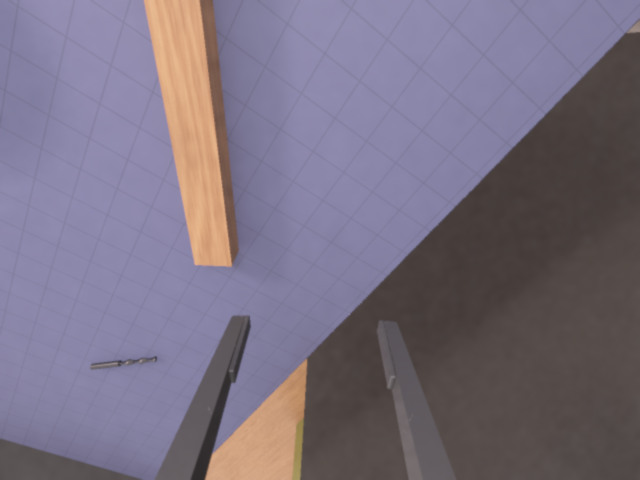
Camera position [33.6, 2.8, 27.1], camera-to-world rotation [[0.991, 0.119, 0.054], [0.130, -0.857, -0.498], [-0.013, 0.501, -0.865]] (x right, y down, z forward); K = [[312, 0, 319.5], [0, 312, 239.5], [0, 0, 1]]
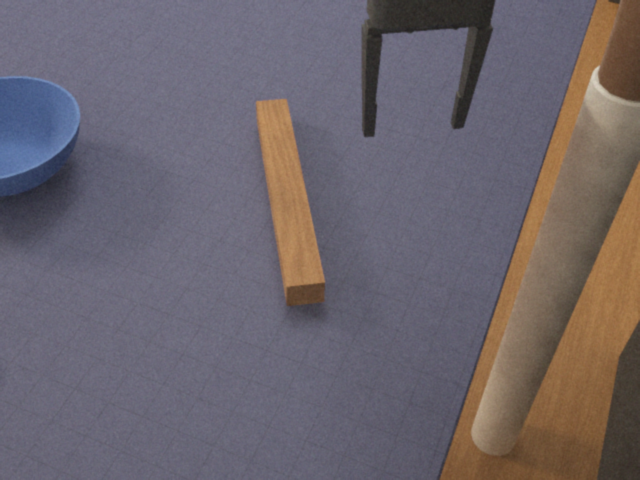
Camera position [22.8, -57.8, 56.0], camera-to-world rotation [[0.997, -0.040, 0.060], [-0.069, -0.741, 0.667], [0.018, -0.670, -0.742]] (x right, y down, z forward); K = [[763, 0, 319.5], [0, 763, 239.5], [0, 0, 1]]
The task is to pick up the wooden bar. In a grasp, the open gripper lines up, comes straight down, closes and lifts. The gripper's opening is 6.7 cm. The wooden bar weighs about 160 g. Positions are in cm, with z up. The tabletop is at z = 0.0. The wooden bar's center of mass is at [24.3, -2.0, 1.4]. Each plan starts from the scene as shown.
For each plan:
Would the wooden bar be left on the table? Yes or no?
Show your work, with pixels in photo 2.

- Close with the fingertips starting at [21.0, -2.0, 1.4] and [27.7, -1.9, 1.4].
Open fingertips: [254, 194] and [319, 190]
Their height above the table: 1.4 cm
Way in: clear.
The fingers overlap it by 1.5 cm from their tips.
Width at the pads: 3.4 cm
Once gripped, the pads press on it head-on.
Weight: about 160 g
Center of mass: [286, 191], 0.1 cm horizontally from the middle of where it's gripped
The pads can hold that.
Answer: No

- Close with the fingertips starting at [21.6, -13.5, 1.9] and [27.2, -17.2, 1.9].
Open fingertips: [261, 277] and [325, 307]
Their height above the table: 1.9 cm
Way in: clear.
The fingers overlap it by 0.9 cm from their tips.
They only catch its edge, so the first finger pushes it aside.
Answer: Yes

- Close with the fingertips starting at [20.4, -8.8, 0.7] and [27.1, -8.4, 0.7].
Open fingertips: [249, 248] and [318, 242]
Their height above the table: 0.7 cm
Way in: clear.
The fingers overlap it by 2.2 cm from their tips.
Width at the pads: 3.4 cm
Once gripped, the pads press on it head-on.
Weight: about 160 g
Center of mass: [286, 191], 6.6 cm horizontally from the middle of where it's gripped
The pads can hold that.
Answer: No

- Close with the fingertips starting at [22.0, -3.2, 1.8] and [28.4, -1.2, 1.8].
Open fingertips: [264, 198] and [326, 182]
Their height above the table: 1.8 cm
Way in: clear.
The fingers overlap it by 1.1 cm from their tips.
Width at the pads: 3.6 cm
Once gripped, the pads press on it about 10° from head-on.
Weight: about 160 g
Center of mass: [286, 191], 0.5 cm horizontally from the middle of where it's gripped
The pads can hold that.
Answer: No

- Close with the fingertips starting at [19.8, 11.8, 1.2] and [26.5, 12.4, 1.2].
Open fingertips: [242, 110] and [300, 104]
Their height above the table: 1.2 cm
Way in: clear.
Between the pads: nothing. They close 0.3 cm to the side of it.
Answer: Yes
